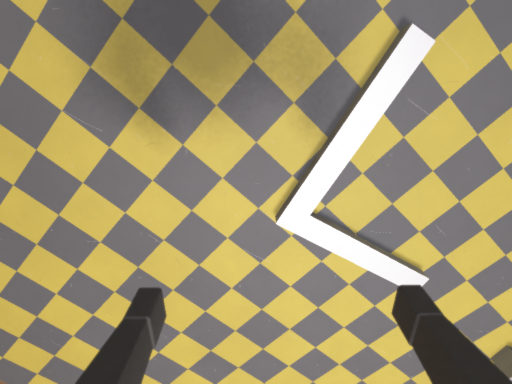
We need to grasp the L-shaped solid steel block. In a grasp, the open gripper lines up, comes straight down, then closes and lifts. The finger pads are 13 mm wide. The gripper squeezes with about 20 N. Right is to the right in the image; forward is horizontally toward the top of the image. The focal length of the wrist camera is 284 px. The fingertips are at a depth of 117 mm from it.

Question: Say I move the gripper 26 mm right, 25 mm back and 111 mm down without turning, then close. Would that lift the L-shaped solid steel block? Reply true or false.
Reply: true

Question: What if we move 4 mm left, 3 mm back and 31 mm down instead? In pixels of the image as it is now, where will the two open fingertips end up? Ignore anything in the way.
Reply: (174, 261) and (356, 259)

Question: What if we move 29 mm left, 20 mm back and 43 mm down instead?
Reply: (139, 273) and (302, 271)

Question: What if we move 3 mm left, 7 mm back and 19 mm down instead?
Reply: (171, 285) and (367, 283)

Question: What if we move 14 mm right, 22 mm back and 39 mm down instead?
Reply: (213, 281) and (379, 279)
